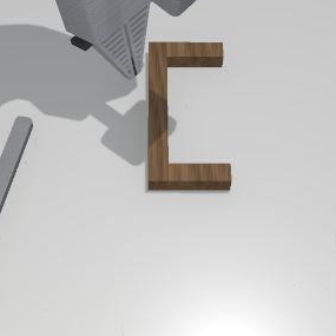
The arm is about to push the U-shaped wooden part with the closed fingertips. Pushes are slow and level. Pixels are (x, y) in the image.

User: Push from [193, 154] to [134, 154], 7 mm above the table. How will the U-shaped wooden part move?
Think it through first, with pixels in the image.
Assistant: In the image, it goes mostly left.
The center of mass is at [173, 112].
The push's line passes below the center of mass.
Pushing left, below the center of mass, turns it clockwise.
Answer: It slides, and turns clockwise by about 20° (seen from above).
